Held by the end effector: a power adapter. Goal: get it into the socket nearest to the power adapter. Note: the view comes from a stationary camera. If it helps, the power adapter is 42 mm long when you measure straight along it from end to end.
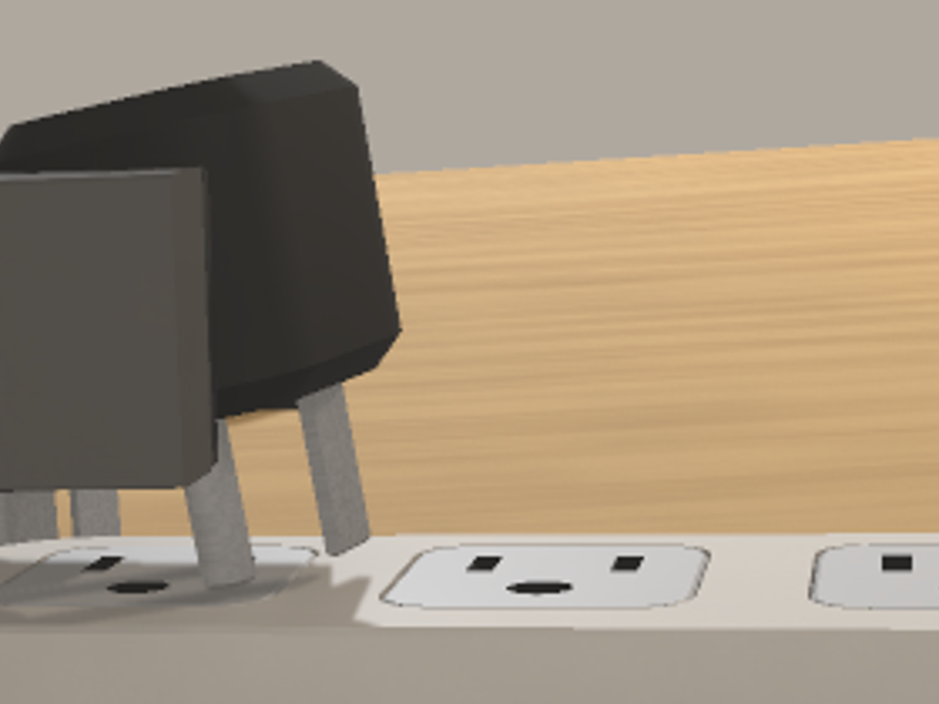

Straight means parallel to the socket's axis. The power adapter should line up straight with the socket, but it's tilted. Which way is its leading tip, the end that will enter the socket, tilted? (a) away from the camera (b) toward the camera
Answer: b
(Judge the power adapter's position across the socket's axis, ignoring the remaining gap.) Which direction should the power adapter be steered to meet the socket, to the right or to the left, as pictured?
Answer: It should be steered to the left.
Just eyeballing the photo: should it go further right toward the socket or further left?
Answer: It should go further left.
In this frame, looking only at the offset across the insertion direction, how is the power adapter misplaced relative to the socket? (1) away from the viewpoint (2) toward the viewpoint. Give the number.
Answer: 2
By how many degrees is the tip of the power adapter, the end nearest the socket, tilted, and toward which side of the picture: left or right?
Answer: 9° to the right
